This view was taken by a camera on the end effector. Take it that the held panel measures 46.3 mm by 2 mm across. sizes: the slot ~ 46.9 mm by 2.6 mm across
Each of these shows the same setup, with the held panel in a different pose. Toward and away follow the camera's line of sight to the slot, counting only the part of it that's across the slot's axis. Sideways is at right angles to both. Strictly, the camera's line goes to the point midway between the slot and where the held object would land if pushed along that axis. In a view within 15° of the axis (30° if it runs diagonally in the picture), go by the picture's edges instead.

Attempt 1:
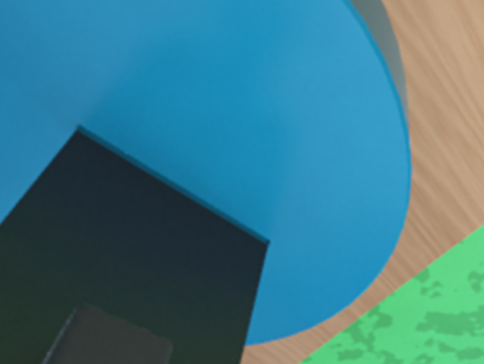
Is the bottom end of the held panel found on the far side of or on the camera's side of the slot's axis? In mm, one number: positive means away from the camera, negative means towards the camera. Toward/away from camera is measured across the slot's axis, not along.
0

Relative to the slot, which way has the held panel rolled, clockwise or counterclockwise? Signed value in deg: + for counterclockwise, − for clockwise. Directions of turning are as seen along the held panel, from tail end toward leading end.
0

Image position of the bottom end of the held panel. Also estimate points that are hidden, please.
(179, 195)

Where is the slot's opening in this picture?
(180, 192)

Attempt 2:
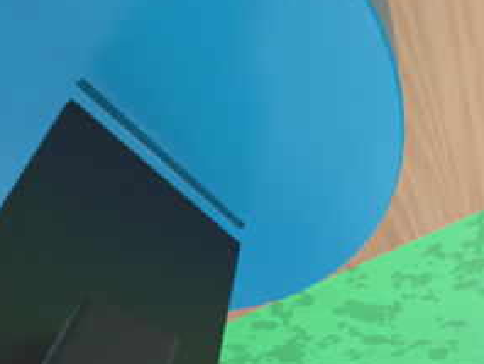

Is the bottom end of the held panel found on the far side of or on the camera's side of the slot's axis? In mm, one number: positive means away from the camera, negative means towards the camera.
0

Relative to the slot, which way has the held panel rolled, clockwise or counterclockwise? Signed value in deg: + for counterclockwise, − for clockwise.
0

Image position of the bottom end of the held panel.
(165, 182)

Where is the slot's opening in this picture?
(171, 164)

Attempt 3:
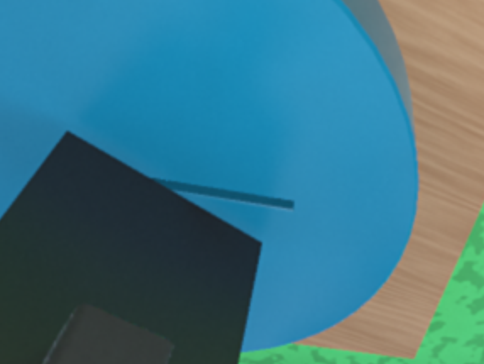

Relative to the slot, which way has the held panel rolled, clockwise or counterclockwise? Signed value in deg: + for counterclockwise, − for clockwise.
-30

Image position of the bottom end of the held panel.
(172, 194)

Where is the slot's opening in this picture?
(191, 189)

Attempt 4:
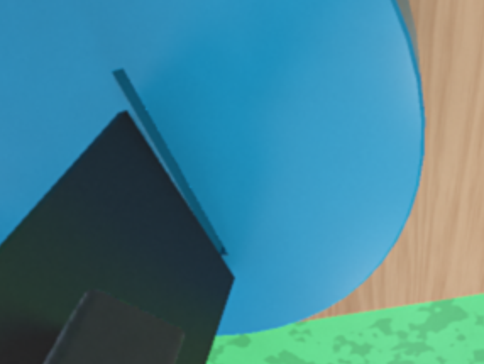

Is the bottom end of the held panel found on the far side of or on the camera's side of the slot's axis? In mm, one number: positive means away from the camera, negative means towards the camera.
5

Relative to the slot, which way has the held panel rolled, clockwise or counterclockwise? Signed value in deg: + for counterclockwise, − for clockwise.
3

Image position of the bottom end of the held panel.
(184, 205)

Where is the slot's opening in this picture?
(177, 175)

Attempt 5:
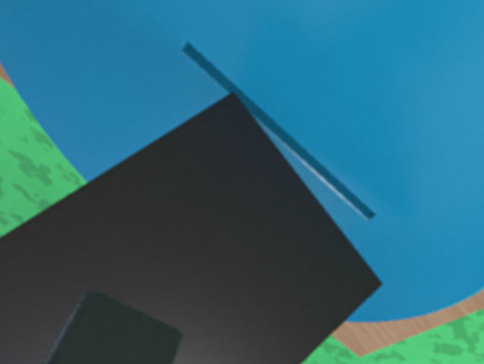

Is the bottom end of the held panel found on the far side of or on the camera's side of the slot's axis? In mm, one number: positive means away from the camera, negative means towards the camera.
2

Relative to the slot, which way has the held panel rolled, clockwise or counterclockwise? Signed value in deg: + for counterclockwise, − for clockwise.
-1

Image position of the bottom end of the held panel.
(310, 193)

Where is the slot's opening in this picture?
(284, 138)

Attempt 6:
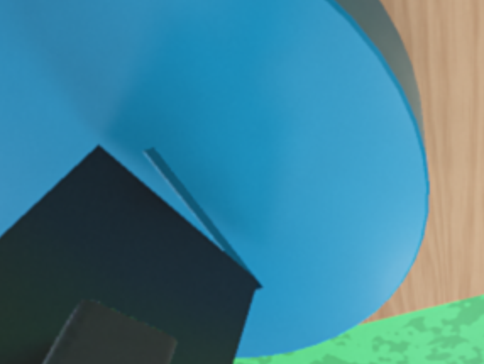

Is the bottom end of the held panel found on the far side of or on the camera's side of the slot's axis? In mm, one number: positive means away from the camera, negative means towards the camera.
-3

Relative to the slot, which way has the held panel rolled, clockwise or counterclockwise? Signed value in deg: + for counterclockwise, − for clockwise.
17

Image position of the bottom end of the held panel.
(183, 220)

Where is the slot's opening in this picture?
(210, 228)
